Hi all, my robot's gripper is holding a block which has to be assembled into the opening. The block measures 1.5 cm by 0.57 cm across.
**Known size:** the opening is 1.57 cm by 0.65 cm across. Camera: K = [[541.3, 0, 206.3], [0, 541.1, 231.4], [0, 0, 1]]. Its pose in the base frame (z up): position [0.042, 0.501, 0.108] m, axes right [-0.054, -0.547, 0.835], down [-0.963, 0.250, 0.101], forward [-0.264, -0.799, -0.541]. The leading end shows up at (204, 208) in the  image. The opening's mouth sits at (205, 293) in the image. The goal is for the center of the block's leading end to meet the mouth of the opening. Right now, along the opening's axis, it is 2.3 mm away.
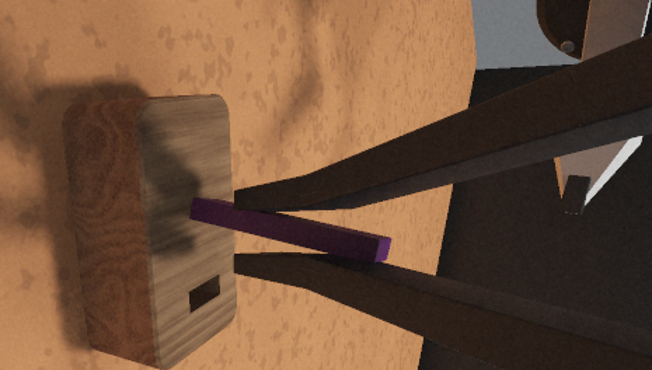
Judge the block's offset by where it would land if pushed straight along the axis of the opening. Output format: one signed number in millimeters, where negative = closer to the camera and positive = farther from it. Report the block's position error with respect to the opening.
-10.3
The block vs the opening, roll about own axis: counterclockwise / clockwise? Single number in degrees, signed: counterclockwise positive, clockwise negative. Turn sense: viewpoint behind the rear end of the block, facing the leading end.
-14
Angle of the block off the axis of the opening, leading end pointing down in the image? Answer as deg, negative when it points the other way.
-6
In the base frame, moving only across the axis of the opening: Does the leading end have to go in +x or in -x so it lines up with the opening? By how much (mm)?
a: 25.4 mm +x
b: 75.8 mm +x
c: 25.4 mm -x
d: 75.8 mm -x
c
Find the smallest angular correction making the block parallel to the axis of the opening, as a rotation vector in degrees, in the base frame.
[-3, 8, 0]
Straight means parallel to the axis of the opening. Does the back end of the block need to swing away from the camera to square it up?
No
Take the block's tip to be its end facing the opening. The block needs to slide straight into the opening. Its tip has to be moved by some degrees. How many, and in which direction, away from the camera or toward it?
6 degrees, away from the camera.
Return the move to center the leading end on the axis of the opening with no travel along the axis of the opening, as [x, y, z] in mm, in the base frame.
[-25.4, -1.4, 0.0]
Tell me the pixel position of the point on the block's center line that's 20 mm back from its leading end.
(272, 224)
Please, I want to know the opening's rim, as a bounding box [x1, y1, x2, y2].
[188, 273, 220, 313]
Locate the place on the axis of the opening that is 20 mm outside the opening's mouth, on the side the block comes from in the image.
(267, 305)
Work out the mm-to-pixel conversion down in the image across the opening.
3.5
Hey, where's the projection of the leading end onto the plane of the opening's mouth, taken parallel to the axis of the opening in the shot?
(197, 207)
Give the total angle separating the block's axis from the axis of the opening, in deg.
9
